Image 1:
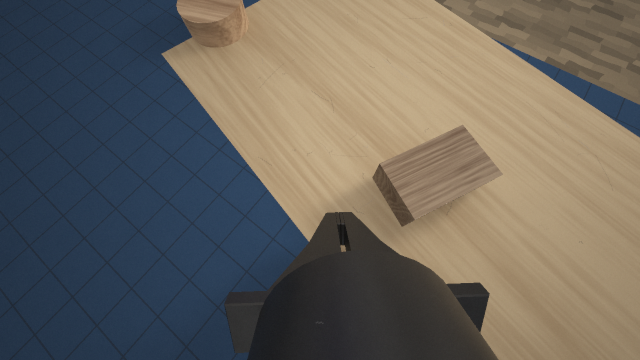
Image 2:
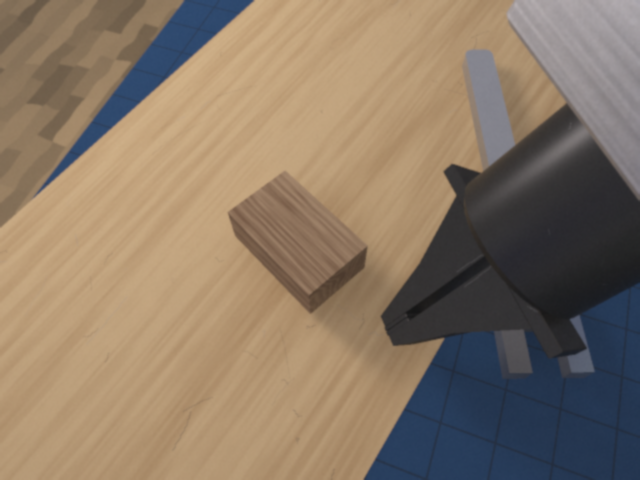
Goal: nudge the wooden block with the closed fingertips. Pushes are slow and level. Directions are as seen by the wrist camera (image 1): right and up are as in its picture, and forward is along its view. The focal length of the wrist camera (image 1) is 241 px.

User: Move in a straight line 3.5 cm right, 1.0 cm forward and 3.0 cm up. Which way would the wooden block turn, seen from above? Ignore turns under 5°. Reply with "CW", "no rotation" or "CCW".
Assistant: CW

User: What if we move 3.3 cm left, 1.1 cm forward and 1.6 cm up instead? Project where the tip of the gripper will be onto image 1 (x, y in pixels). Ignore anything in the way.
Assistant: [288, 195]
